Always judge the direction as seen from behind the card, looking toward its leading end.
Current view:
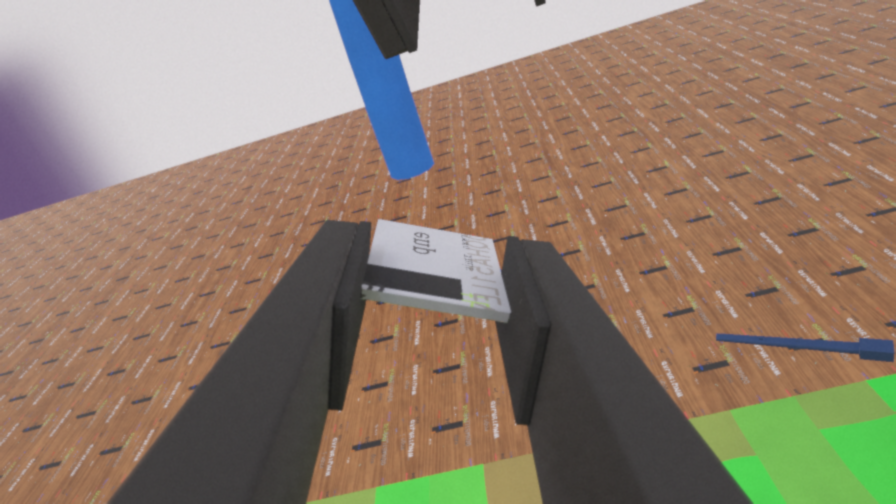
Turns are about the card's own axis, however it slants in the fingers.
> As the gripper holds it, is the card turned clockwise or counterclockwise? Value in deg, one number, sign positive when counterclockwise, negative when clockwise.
-5
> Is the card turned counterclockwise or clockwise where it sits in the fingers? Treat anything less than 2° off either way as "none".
Clockwise
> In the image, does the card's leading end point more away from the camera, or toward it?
Away
